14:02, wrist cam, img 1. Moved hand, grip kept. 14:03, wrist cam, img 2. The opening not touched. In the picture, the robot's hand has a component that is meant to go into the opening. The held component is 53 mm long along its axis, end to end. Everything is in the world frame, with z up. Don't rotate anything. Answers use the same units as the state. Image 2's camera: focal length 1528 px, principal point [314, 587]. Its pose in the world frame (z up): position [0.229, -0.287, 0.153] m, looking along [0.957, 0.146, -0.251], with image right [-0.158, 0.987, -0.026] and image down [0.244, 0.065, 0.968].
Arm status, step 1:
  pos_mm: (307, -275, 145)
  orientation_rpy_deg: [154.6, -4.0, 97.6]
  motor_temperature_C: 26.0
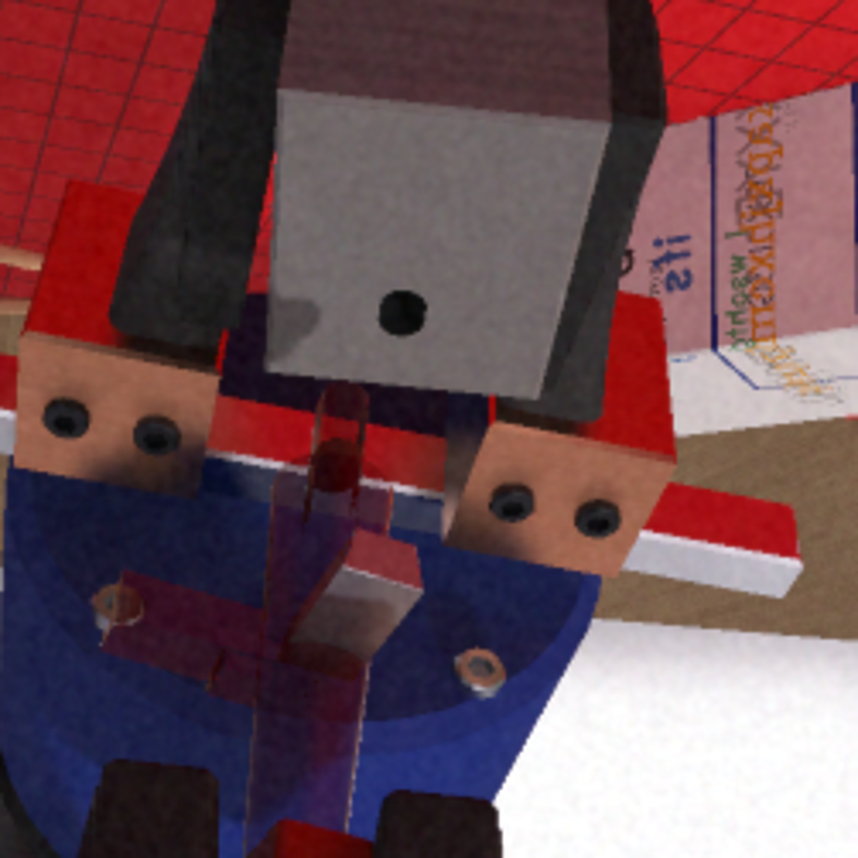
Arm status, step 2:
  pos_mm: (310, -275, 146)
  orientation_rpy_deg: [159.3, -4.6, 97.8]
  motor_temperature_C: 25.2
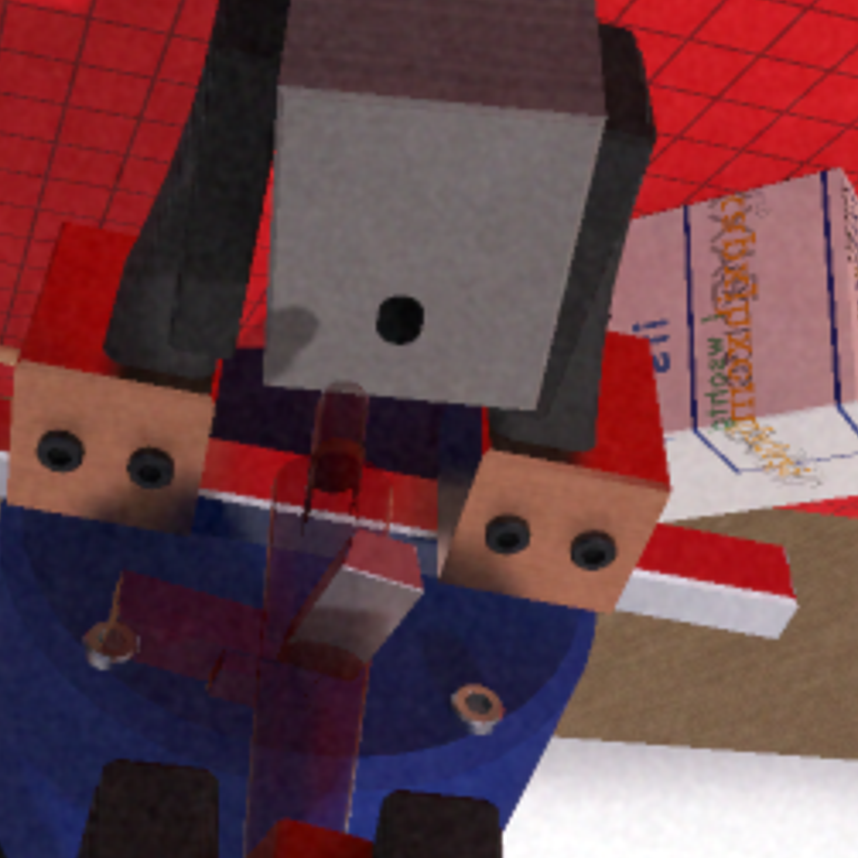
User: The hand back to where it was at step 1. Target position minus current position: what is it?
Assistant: (-3, 0, -1)
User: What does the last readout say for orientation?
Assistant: [159.3, -4.6, 97.8]
